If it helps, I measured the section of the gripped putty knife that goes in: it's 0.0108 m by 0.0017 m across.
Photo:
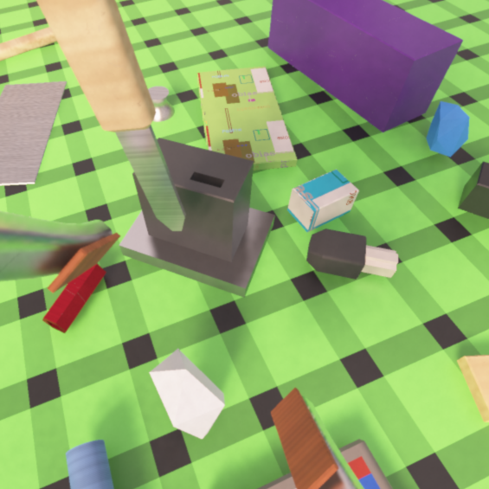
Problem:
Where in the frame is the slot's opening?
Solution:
(207, 179)
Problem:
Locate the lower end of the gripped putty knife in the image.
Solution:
(177, 230)
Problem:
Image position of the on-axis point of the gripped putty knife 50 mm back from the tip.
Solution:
(125, 112)
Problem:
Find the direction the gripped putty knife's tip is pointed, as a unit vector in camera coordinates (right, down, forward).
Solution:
[0.24, 0.60, 0.76]
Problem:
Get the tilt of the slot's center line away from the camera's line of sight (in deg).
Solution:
45°
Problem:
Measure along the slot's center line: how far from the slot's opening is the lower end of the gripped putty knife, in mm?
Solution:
2.1 mm
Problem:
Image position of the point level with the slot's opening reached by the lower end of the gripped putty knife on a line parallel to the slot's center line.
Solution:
(177, 233)
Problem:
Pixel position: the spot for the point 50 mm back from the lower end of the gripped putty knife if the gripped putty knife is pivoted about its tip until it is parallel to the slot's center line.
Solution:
(159, 114)
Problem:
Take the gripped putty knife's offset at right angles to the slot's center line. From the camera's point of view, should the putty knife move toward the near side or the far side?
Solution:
Toward the far side.
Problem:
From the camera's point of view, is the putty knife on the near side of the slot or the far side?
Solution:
The near side.
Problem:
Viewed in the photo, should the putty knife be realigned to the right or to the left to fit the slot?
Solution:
Right
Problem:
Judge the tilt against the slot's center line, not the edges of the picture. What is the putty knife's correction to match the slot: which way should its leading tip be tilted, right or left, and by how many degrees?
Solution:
Left, 10 degrees
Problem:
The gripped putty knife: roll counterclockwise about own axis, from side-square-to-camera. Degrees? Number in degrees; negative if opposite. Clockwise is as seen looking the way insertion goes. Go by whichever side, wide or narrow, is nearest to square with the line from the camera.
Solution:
-31
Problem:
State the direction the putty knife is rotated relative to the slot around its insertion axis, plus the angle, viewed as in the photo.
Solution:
counterclockwise, 12°
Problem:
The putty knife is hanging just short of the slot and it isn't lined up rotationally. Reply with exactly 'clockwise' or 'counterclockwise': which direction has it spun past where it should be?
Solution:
counterclockwise
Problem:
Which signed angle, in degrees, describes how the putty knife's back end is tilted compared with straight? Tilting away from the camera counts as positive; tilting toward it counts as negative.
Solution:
+4°
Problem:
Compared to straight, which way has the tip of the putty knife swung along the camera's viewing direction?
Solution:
Toward the camera
